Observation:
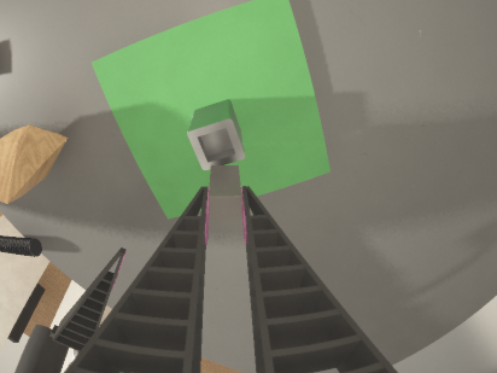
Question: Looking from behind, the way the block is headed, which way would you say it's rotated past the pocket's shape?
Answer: Clockwise.

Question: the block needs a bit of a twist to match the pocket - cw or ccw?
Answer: ccw

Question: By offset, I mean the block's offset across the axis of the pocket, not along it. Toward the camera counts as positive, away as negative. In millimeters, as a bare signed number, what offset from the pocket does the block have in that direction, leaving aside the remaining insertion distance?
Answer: -15.2

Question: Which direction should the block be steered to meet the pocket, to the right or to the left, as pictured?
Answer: It should be steered to the left.

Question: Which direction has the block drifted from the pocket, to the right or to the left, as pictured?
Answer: It has drifted to the right.
